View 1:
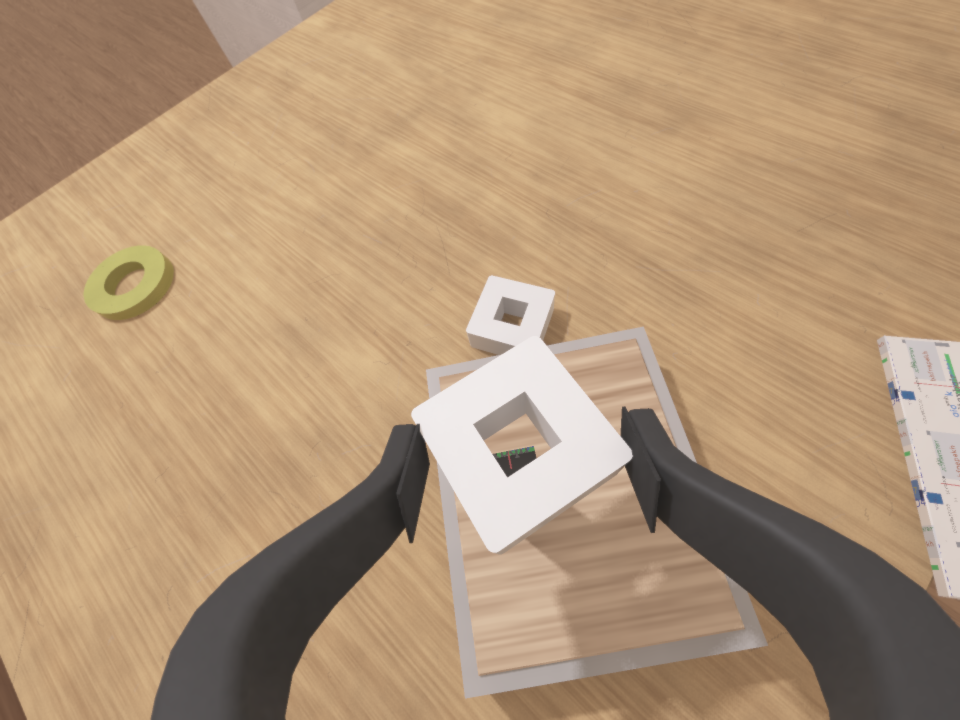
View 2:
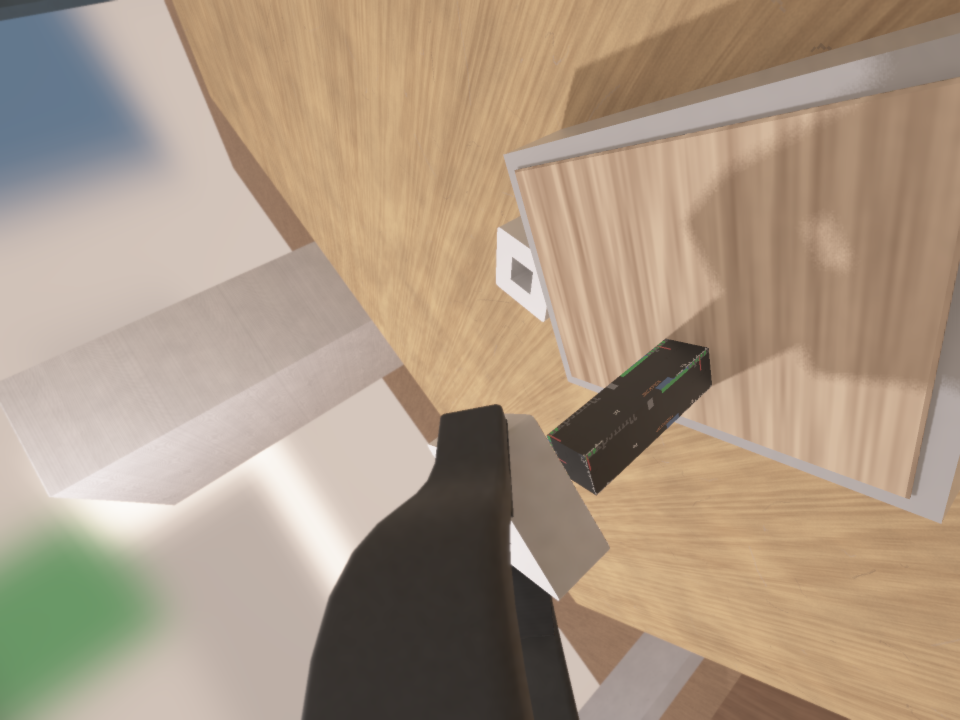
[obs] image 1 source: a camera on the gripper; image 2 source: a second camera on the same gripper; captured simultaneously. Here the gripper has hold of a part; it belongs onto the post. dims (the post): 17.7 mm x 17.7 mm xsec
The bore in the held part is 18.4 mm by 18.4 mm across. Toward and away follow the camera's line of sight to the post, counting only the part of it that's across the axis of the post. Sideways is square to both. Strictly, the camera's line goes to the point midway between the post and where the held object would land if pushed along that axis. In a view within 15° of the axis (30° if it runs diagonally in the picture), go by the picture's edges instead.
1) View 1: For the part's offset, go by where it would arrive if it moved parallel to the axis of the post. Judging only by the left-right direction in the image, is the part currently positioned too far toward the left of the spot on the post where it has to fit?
No
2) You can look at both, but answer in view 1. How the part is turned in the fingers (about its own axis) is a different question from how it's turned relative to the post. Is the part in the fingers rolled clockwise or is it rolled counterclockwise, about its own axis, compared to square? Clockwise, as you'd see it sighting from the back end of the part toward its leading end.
Counterclockwise
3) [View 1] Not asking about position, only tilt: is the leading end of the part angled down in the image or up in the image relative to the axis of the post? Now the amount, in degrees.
Down, 1 degree
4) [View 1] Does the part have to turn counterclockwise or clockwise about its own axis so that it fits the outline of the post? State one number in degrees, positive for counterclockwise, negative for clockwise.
-22
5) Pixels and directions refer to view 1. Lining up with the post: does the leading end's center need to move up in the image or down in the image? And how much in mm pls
Down, 6.0 mm
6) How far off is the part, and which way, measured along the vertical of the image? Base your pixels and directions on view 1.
6.0 mm toward the top
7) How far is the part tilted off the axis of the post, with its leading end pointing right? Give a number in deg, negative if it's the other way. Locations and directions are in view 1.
0
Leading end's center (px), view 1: (518, 450)
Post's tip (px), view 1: (514, 475)
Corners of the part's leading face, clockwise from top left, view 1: (424, 431), (535, 361), (621, 471), (497, 557)
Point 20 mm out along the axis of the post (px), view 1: (512, 463)
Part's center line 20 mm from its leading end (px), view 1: (516, 433)
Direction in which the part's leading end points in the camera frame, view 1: [0.11, 0.44, 0.89]
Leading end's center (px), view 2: (533, 471)
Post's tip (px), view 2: (570, 464)
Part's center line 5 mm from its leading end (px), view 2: (521, 481)
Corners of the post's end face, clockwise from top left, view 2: (546, 435), (585, 456), (596, 495), (558, 471)
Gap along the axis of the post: 11.3 mm
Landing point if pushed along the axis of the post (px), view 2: (557, 451)
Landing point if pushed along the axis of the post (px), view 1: (519, 457)
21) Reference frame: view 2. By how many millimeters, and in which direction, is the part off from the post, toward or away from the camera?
1.5 mm away from the camera
